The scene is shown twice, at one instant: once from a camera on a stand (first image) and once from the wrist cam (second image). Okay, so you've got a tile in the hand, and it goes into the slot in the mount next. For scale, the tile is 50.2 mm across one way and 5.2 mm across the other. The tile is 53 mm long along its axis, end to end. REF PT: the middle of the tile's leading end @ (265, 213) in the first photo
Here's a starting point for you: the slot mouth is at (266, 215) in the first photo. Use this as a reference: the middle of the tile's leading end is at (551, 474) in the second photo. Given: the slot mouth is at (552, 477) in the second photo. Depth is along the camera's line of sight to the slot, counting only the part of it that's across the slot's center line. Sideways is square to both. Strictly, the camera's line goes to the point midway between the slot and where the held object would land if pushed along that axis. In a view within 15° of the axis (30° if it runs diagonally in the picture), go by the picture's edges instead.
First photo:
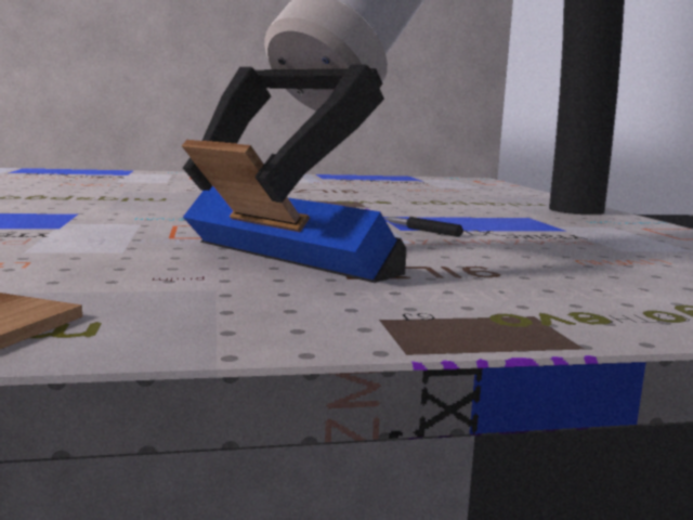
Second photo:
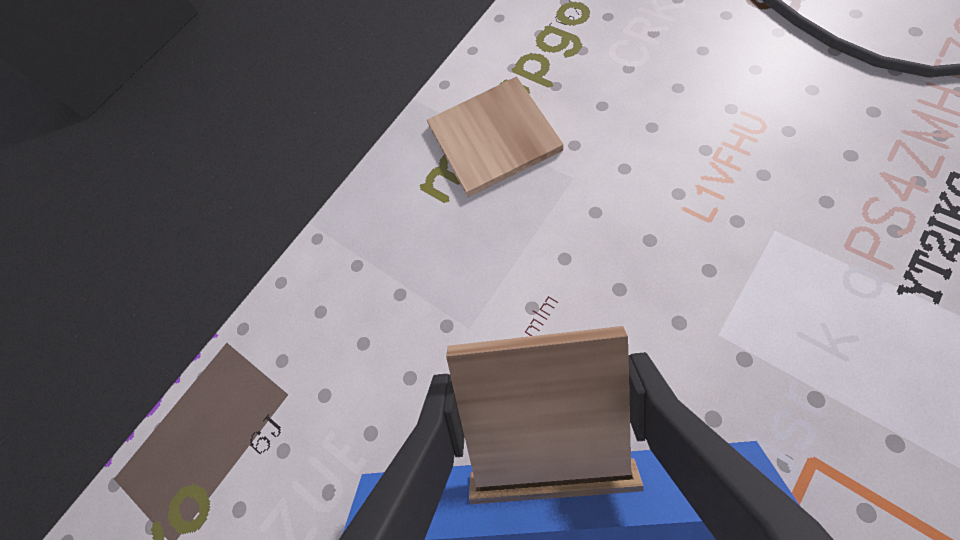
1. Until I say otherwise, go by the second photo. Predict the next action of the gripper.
It's lined up and straight, so guide it straight in.
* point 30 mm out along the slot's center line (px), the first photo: (239, 178)
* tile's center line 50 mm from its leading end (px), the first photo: (217, 150)
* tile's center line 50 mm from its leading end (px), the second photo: (535, 350)
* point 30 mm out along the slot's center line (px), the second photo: (543, 407)
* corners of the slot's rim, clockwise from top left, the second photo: (477, 476), (628, 464), (633, 478), (476, 491)
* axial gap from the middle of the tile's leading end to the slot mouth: 1.3 mm
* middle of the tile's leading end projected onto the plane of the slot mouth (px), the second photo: (552, 477)
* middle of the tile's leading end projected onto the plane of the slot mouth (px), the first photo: (266, 215)
